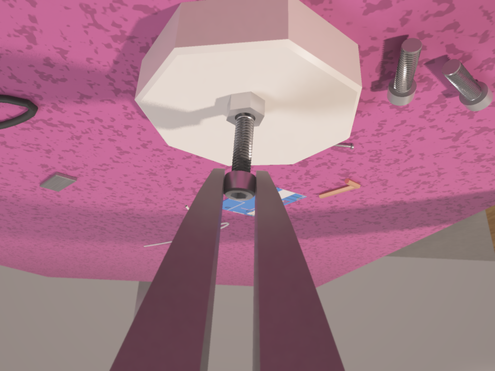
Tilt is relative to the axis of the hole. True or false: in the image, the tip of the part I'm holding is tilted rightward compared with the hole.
True
